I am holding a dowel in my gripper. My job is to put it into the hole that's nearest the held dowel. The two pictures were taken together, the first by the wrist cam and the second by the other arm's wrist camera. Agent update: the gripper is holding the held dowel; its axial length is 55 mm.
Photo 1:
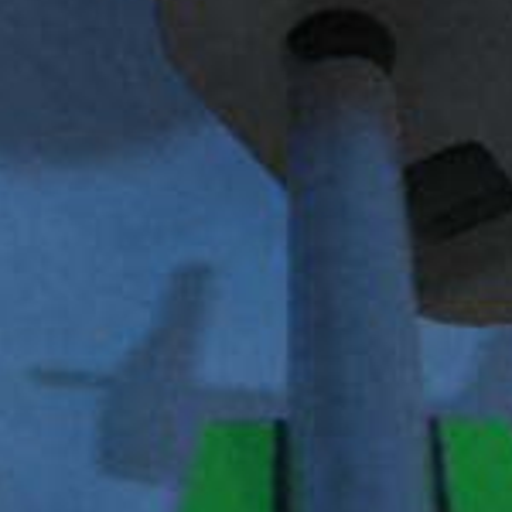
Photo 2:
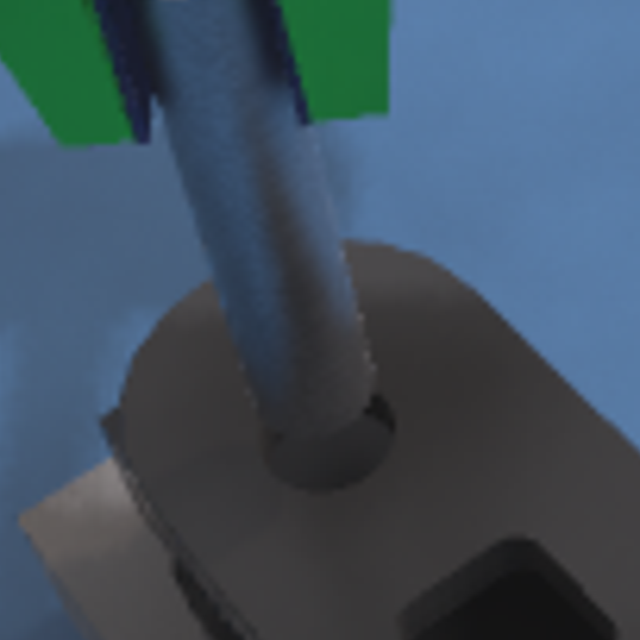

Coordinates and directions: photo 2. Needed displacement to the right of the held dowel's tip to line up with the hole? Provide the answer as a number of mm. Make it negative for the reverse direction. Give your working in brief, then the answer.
Tip at (312, 385), hole at (326, 433)
Gap along the axis ≈ 7.7 mm
Pushed straight in, it lands at (326, 433)
Its miss has a component of 0.0 px to the right
Scale that way ≈ 10.43 px/mm
Offset = 0.0 / 10.43 = 0.0 mm
Answer: 0.0
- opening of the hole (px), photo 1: (338, 54)
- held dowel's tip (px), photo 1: (340, 98)
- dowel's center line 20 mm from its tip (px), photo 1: (347, 235)
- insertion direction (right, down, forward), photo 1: [0.00, -0.58, 0.82]
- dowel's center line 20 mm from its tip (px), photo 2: (273, 248)
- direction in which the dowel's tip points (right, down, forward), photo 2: [0.03, 0.71, 0.71]
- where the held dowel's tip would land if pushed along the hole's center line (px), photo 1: (338, 54)
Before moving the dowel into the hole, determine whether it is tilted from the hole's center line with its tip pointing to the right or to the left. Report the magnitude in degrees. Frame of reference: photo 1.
0°
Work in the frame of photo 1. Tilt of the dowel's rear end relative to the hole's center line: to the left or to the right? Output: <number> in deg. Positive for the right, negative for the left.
0
